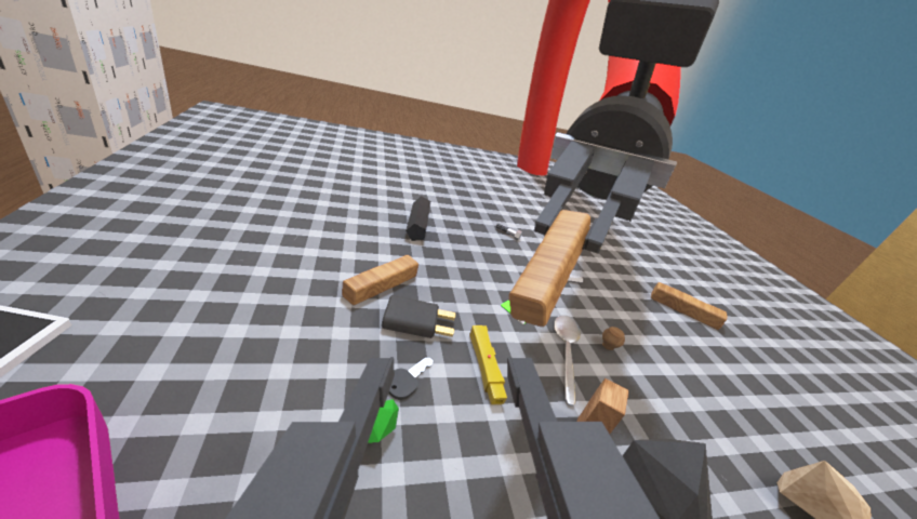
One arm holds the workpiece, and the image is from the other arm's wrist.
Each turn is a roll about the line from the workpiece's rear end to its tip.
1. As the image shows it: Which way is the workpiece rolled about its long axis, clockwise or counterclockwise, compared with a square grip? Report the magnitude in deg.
Counterclockwise, 11°
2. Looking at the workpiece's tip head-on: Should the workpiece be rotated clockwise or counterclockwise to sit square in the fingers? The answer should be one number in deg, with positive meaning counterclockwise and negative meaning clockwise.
-11
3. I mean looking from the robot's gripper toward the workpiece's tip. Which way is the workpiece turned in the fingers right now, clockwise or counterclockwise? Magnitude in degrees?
Clockwise, 11°
